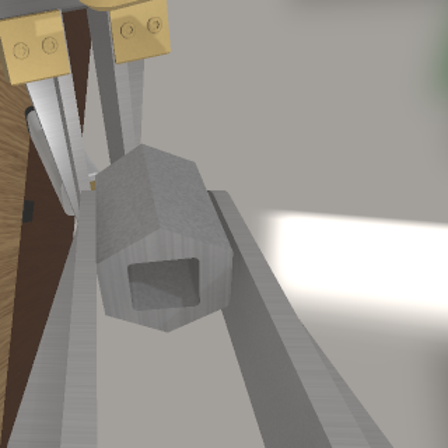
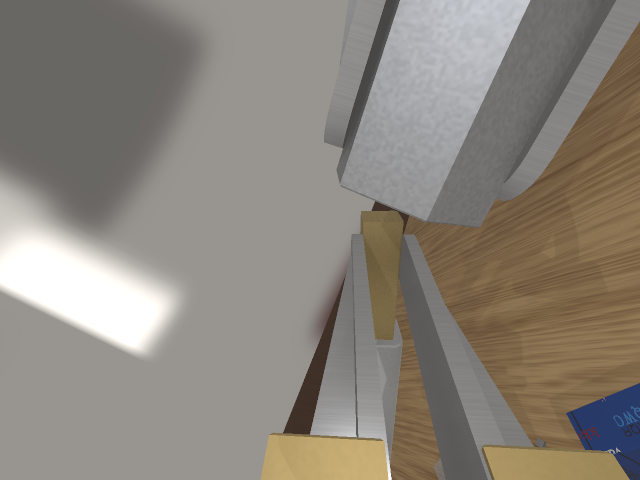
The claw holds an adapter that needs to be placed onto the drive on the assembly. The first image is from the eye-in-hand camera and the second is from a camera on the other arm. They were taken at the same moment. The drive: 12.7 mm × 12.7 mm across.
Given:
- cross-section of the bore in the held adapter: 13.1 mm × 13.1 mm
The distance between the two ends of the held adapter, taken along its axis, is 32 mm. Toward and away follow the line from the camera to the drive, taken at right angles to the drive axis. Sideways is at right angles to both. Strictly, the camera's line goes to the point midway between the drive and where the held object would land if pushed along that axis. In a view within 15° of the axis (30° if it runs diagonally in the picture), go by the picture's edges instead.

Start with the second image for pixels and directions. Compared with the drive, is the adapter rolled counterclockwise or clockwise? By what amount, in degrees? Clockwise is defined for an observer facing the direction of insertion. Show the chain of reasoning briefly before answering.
Across its leading end, its midline runs from (337,177) to (460,215)
Matched to the drive, that would run from (337,177) to (462,216)
So it's rolled about 4° counterclockwise
Final answer: counterclockwise, 4 deg
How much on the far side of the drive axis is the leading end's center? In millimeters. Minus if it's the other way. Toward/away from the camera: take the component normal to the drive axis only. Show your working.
The second image: leading end at (400,197), drive at (381,216)
The first image: leading end at (146,191), drive at (123,264)
Let g be the gap along the axis, d the offset away from the second image's camera, and s the offset to the right in the second image
s ≈ 4.2 mm
In the second image it looks 3.6 mm out along the axis: 0.96 g + 0.29 d - 0.01 s = 3.6
In the first image it looks 14.4 mm across the axis (right is positive): -0.46 d - 0.89 s = 14.4
Solving: g = 15.7 mm, d = -39.4 mm
Final answer: -39.4
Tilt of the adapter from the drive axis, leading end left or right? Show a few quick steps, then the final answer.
Leading end at (400,197)
20 mm back along its center line: (449,79)
If it were straight, that would be at (410,73)
The difference has a component of 40.9 px right
At about 6.66 px/mm, that's 40.9 / 6.66 = 6.1 mm
Its tail end leans asin(6.1 / 20) = 18° that way, so its leading end points left
Final answer: left
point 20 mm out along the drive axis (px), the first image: (147,307)
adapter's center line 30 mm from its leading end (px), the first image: (162,276)
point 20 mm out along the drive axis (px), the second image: (384,153)
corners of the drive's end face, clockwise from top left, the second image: (360,210), (396,210), (404,221), (363,221)
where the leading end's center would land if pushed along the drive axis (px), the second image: (394,271)
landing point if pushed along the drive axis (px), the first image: (123,164)
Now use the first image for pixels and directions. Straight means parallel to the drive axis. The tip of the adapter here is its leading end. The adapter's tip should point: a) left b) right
a
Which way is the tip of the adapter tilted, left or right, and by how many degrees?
Right, 16 degrees
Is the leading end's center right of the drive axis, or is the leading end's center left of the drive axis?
right
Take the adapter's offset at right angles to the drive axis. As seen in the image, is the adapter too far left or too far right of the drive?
Too far right
